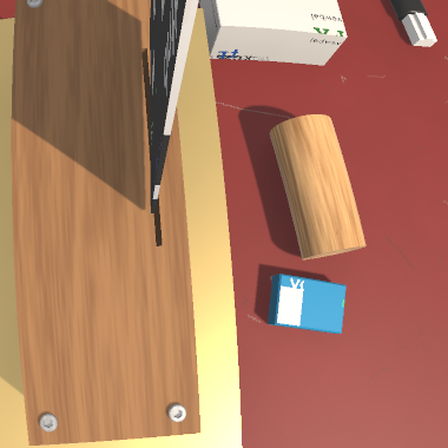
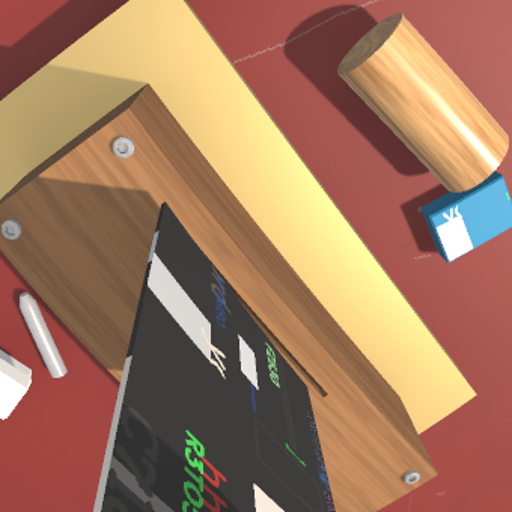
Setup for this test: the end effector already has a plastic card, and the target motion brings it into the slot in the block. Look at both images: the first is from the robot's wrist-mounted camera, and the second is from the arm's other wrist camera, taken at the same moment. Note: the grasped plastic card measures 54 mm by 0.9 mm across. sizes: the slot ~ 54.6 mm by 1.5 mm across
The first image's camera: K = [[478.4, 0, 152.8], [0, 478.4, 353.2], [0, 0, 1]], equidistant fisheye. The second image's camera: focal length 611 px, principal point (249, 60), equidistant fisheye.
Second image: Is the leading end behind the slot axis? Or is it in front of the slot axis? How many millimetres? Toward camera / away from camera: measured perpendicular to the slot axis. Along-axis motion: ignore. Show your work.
The second image: leading end at (239, 304), slot at (256, 319)
The first image: leading end at (152, 107), slot at (151, 138)
Let g be the gap along the axis, d the offset away from the second image's camera, and s the offset to the right in the second image
s ≈ -3.1 mm
In the second image it looks -3.7 mm out along the axis: 0.5 g + 0.87 d + 0.02 s = -3.7
In the first image it looks 7.7 mm out along the axis: 0.39 g - 0.89 d - 0.25 s = 7.7
Solving: g = 3.6 mm, d = -6.2 mm
=> in front, 6.2 mm

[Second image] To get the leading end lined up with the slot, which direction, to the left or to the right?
right

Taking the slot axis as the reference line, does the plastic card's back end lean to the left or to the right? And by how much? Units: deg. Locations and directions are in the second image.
left, 1°

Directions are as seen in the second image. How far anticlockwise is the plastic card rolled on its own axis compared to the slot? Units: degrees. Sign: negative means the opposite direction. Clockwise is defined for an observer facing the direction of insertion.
-4

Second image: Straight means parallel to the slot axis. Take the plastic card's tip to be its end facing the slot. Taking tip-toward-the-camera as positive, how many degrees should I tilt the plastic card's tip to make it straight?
-3 degrees

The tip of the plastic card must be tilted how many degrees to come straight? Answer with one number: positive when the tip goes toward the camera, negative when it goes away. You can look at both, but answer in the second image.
-3°
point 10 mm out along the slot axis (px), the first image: (154, 122)
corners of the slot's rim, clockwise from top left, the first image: (141, 50), (147, 50), (162, 242), (155, 242)
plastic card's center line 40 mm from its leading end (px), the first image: (160, 14)
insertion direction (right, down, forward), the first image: [-0.07, -0.06, 1.00]
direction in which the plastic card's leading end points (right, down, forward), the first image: [-0.04, -0.09, 1.00]
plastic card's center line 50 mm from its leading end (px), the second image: (253, 482)
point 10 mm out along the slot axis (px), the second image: (260, 343)
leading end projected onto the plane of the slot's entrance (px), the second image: (238, 296)
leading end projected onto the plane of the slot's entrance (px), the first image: (151, 113)

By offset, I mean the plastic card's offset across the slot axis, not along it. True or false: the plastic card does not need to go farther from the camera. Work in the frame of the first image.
True

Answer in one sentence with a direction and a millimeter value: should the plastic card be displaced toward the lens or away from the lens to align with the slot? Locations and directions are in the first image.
It should be displaced 6.9 mm toward the lens.
